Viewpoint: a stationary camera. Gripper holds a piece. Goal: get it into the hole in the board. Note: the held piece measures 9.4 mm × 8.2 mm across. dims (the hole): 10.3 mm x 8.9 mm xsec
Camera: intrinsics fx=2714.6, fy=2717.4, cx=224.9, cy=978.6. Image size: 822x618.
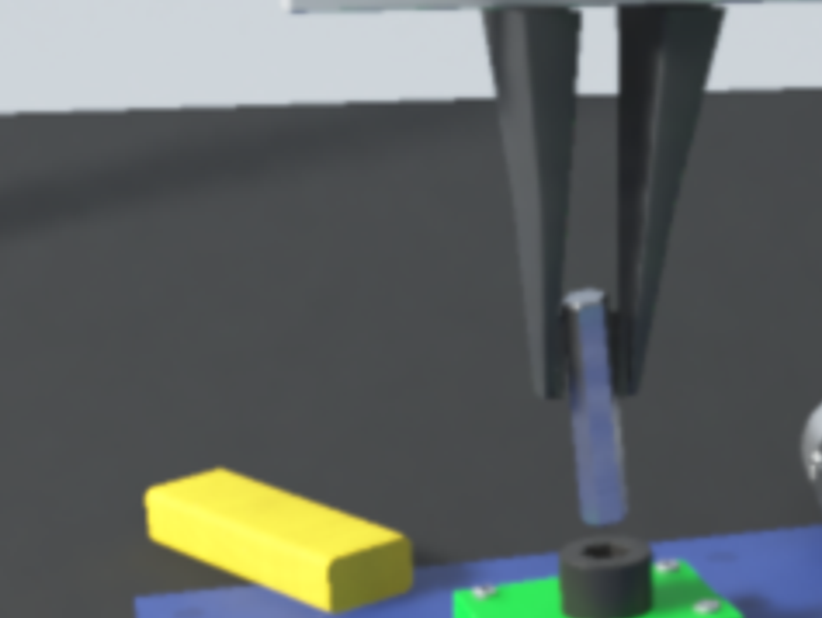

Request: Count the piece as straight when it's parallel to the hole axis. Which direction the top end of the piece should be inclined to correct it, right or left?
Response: It should be inclined to the right.
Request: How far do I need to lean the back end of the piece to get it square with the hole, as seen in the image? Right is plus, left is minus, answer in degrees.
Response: 4°
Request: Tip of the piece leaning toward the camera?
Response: No
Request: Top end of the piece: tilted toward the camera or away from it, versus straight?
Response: Toward
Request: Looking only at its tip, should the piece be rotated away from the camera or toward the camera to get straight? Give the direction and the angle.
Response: Toward the camera, 6°
